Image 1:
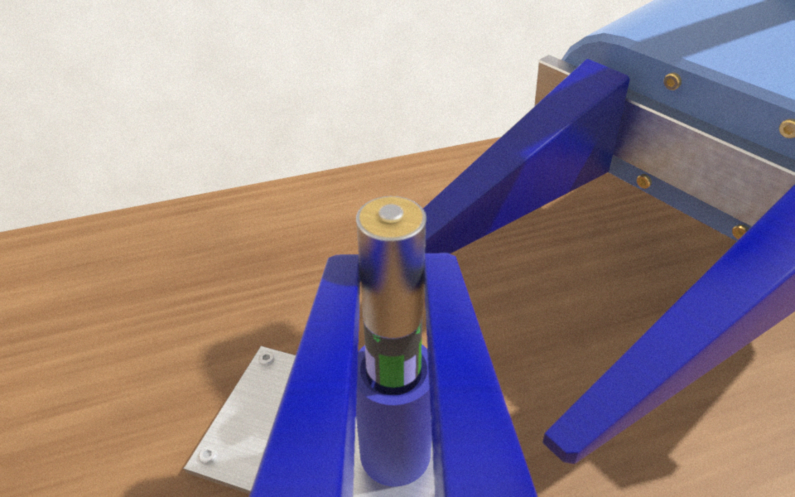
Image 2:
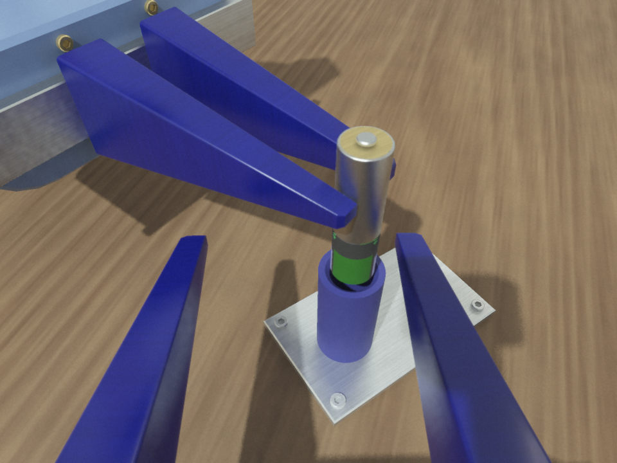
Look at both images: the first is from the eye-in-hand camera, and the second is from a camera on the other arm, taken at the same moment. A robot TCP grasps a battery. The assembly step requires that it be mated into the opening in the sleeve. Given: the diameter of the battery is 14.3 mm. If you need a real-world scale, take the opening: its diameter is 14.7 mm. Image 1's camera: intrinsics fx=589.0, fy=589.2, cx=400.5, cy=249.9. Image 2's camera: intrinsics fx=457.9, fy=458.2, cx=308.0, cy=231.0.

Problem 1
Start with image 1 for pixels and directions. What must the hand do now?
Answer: It's lined up and straight, so guide it straight in.
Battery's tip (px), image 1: (393, 364)
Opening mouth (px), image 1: (393, 368)
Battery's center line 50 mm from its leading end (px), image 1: (391, 215)
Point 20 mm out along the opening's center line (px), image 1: (392, 318)
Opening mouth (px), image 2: (351, 270)
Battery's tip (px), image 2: (352, 267)
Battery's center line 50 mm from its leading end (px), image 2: (366, 141)
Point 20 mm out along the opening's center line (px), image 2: (356, 228)
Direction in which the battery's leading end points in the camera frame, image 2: [0.00, 0.68, 0.74]
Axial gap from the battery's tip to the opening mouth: 1.5 mm
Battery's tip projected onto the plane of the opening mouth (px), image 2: (351, 270)
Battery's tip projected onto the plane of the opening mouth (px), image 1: (393, 368)
